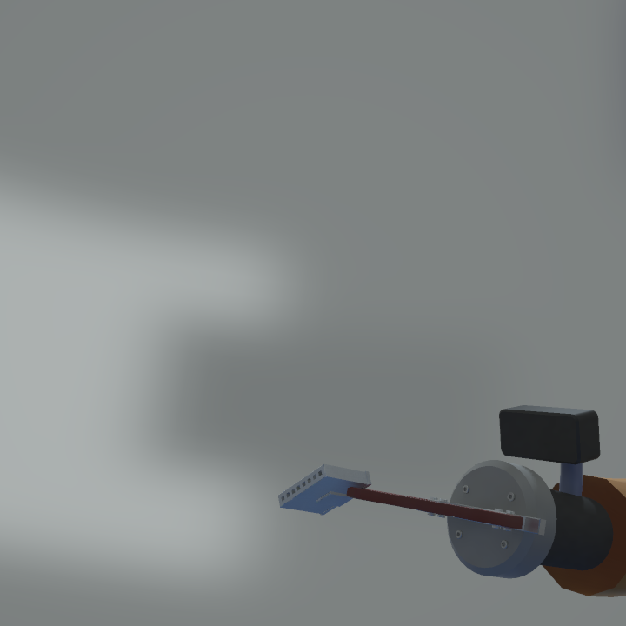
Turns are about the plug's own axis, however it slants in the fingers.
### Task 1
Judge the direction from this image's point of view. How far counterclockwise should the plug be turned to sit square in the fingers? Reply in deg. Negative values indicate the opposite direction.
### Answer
-32
